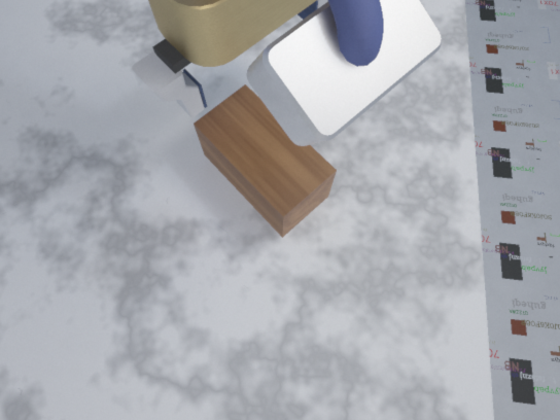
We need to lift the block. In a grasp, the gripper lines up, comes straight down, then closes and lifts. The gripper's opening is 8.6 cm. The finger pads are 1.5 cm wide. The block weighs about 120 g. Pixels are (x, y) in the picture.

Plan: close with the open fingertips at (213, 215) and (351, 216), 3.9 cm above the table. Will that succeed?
No.
